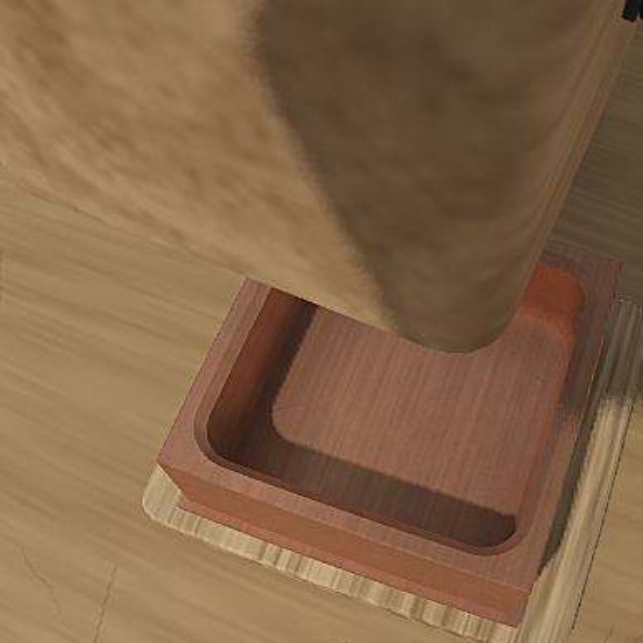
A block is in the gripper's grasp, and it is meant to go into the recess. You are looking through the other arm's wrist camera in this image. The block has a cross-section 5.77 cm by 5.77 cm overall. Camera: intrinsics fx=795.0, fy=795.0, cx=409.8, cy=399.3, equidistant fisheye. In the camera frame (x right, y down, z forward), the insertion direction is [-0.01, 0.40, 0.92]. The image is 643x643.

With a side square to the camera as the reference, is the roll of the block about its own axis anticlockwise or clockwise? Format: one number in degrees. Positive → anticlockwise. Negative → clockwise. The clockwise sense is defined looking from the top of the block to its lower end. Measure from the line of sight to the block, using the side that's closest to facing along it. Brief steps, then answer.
Across its lower end, its midline runs from (141,20) to (579,148)
Square to the camera, that would run from (98,100) to (583,59)
So it's rolled about 30° clockwise
=> -30
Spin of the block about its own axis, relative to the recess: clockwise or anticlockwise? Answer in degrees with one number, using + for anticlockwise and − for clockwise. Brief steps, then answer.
Across its lower end, its midline runs from (141,20) to (579,148)
Matched to the recess, that would run from (131,31) to (585,134)
So it's rolled about 5° clockwise
=> -5
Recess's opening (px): (403,353)
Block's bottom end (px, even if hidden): (339,69)
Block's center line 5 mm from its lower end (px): (337,36)
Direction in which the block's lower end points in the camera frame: [-0.01, 0.40, 0.92]
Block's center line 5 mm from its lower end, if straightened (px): (337,36)
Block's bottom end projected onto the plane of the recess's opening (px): (363,355)
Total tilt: 0 degrees
